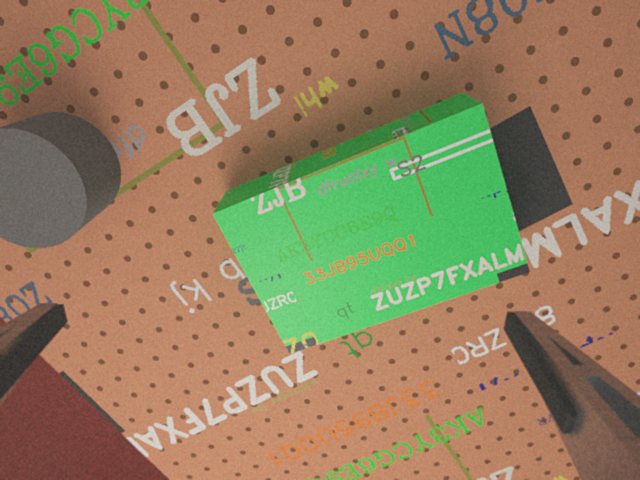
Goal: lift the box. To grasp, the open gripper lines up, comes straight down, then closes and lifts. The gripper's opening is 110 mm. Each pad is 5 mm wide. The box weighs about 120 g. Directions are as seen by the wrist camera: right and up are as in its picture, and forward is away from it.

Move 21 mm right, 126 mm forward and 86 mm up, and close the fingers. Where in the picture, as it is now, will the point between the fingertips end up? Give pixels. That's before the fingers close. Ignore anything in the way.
[343, 108]

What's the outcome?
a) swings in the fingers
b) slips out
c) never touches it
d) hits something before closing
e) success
d
